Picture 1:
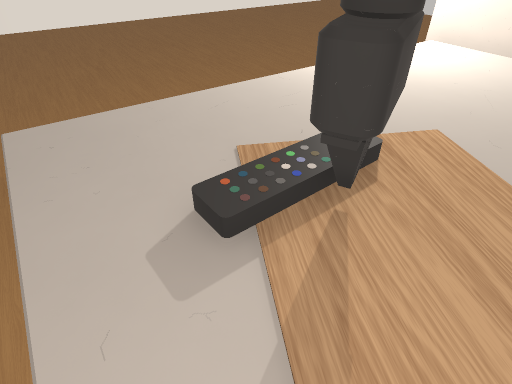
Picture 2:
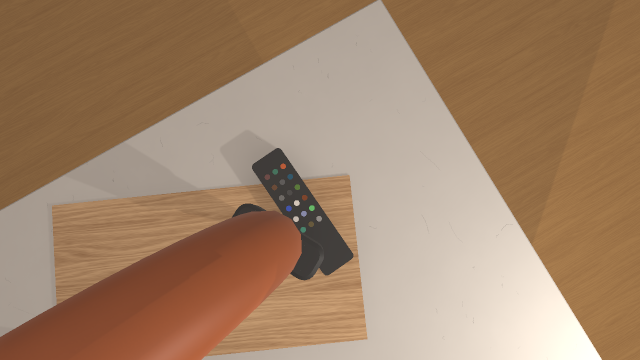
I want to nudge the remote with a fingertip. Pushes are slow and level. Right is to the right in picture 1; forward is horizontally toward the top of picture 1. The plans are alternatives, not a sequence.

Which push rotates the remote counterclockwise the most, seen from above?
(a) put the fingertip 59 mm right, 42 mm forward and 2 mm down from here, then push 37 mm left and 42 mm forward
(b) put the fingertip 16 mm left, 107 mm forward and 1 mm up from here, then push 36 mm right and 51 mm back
(a)

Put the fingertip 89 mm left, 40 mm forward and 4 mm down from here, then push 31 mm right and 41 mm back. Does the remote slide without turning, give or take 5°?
No.

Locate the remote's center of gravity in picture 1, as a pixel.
(296, 170)

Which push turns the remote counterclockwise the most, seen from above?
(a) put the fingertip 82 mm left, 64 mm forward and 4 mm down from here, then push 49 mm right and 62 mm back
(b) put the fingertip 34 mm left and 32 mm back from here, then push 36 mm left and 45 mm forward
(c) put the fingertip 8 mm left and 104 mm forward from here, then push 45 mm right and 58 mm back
(a)

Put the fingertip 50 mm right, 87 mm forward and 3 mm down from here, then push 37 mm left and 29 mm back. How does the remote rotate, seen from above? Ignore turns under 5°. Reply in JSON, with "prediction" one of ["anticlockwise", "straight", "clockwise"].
{"prediction": "straight"}
